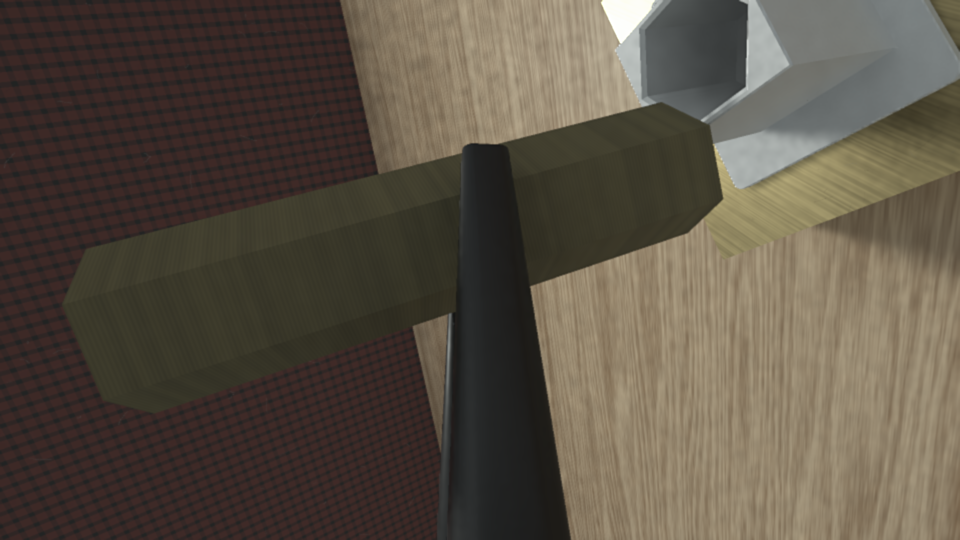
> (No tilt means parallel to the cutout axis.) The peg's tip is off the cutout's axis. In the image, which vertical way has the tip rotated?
Up
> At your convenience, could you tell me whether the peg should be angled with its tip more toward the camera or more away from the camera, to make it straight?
Away
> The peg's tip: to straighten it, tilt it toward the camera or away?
Away, by 11°.
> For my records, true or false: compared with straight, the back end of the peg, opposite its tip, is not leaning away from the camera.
False
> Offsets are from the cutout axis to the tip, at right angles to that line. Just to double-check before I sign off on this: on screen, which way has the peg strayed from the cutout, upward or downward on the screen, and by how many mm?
Downward, 24.2 mm
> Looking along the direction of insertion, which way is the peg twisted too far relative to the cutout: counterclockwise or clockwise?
counterclockwise
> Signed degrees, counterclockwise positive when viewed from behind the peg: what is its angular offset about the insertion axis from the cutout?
+11
